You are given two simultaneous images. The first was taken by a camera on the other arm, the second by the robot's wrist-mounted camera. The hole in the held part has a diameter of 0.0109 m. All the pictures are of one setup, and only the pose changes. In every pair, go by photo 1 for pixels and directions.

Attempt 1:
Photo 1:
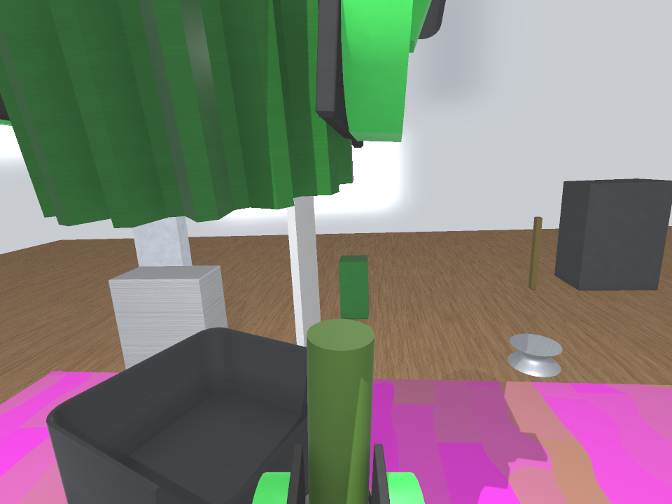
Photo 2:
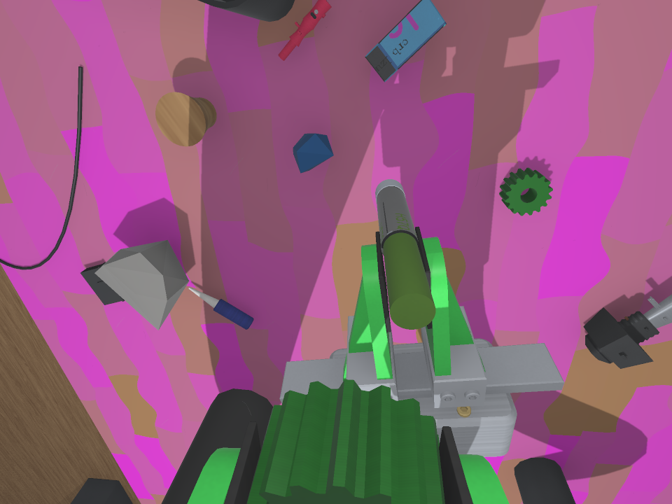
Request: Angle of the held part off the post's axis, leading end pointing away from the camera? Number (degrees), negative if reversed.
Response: 6
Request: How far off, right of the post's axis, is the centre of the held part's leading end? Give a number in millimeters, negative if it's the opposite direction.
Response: -15
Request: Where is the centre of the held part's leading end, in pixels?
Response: x=216, y=187
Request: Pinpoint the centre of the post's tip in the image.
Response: x=340, y=333

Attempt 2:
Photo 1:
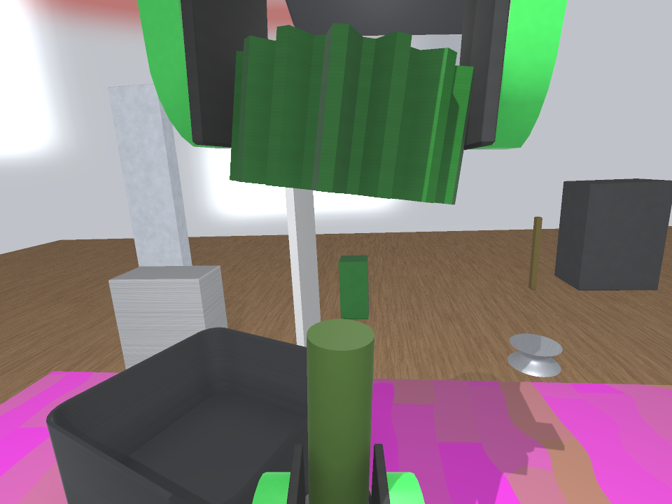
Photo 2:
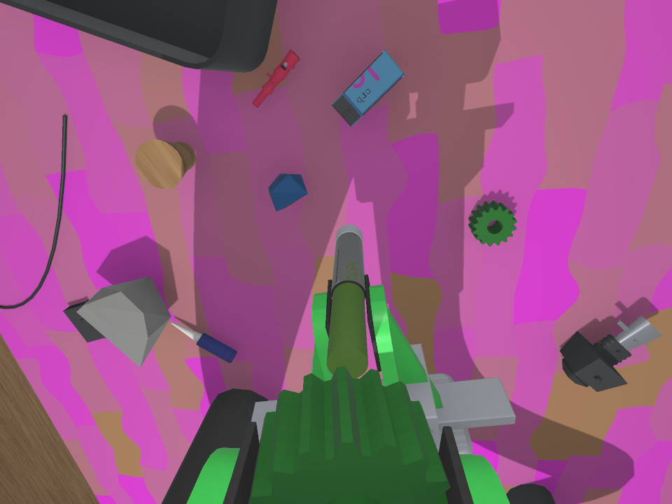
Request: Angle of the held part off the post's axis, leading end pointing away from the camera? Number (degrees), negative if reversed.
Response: -4
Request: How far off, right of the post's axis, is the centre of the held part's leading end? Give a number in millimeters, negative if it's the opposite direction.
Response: 0
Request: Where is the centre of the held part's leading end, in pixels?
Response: x=343, y=191
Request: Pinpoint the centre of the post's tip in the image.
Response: x=340, y=333
